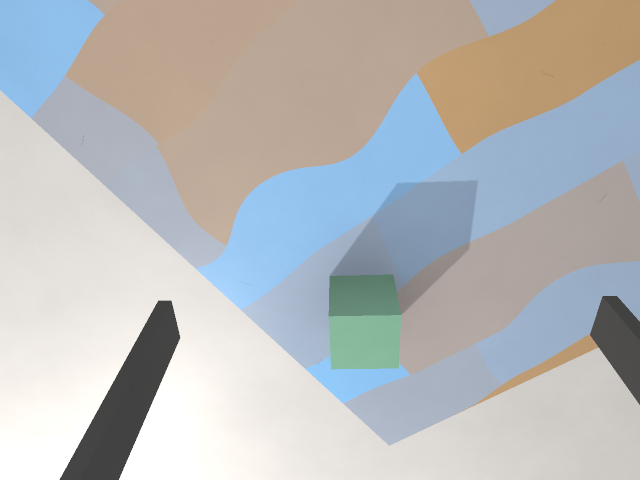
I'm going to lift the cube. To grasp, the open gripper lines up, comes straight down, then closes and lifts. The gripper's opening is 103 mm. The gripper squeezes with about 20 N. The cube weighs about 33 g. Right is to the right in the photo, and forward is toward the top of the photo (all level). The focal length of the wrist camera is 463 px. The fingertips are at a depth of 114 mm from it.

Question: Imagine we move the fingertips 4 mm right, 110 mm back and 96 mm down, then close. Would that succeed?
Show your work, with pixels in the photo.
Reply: Open fingertips: (266, 364) and (455, 363)
Their height above the table: 14 mm
Way in: clear.
Between the pads: nothing. They close 9 mm to the side of it.
Answer: No.
